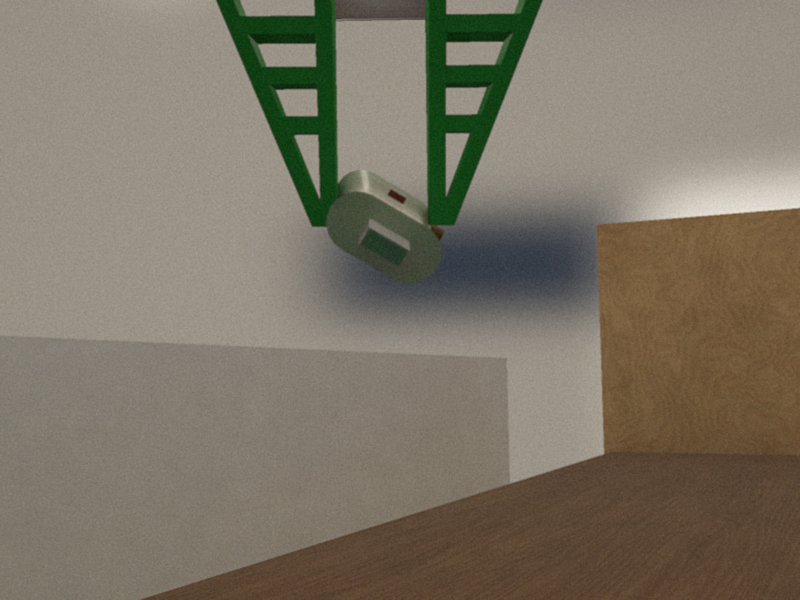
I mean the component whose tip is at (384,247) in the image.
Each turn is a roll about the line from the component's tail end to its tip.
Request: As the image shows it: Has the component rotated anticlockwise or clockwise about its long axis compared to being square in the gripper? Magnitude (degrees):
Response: Clockwise, 31°
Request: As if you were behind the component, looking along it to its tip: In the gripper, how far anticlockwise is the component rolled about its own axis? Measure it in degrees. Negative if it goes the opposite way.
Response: 31
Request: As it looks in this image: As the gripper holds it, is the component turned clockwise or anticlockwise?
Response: Clockwise
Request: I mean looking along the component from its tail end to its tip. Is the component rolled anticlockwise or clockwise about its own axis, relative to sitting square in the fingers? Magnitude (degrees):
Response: Anticlockwise, 31°
